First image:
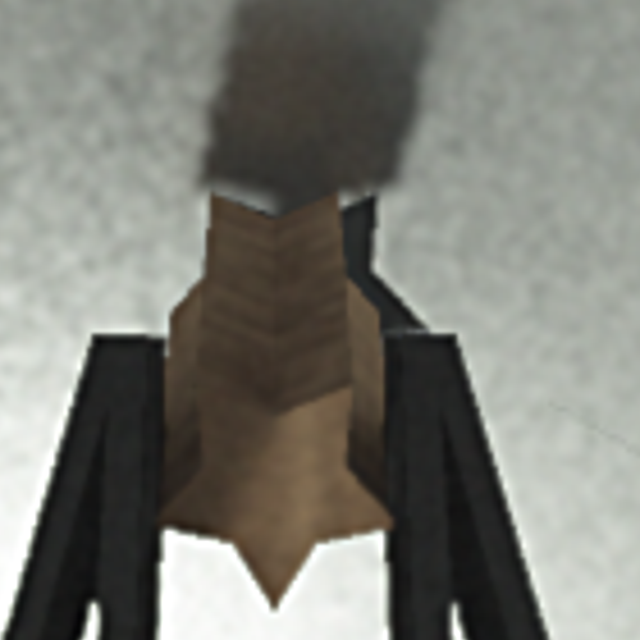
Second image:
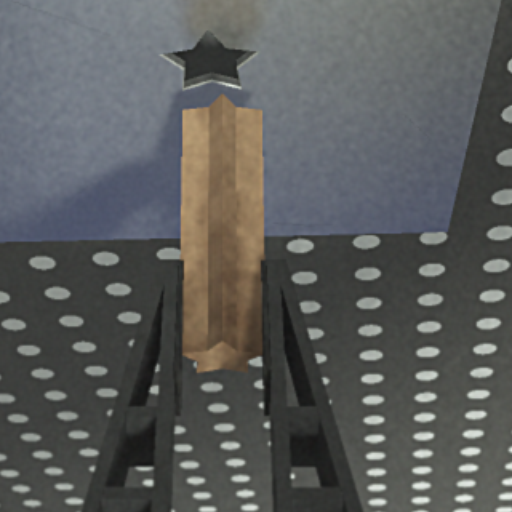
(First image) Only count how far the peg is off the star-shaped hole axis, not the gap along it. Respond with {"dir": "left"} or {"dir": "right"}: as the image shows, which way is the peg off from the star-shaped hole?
{"dir": "left"}
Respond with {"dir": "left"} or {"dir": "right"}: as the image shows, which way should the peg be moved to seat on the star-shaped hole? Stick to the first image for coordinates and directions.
{"dir": "right"}
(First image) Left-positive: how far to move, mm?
-1.8 mm
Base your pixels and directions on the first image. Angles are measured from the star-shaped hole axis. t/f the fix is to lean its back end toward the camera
false
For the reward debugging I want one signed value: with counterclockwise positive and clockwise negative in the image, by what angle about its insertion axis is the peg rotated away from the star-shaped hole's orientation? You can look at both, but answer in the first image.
-2°
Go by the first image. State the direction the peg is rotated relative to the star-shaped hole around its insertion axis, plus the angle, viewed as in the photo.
clockwise, 2°
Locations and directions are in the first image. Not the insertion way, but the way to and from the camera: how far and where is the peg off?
3.4 mm too close to the camera
